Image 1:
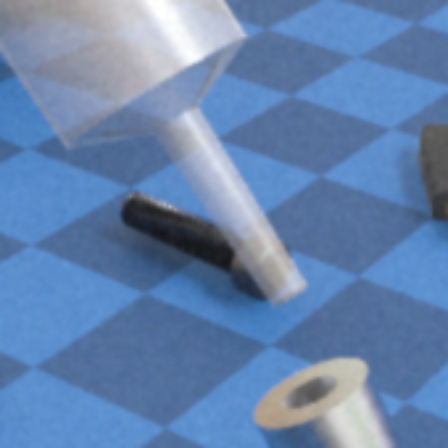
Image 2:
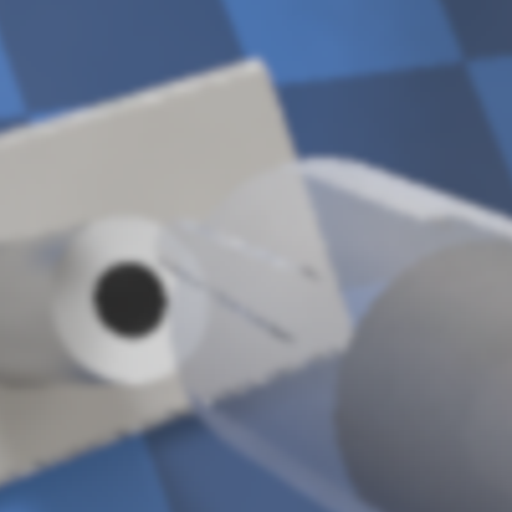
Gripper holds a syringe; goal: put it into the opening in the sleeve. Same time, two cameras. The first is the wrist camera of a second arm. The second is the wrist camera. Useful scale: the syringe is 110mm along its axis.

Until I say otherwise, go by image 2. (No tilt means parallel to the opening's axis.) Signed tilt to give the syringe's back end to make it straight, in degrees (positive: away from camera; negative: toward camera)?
+4°
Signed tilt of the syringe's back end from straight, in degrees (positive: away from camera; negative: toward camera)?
-4°
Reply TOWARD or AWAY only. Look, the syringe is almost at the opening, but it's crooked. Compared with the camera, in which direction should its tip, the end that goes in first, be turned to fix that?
TOWARD
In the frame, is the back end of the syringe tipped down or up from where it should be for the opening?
down
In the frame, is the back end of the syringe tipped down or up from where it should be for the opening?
down
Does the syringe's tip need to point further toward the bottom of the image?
Yes
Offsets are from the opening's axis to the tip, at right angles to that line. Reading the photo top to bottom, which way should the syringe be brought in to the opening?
Toward the bottom
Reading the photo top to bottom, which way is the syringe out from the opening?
Toward the top
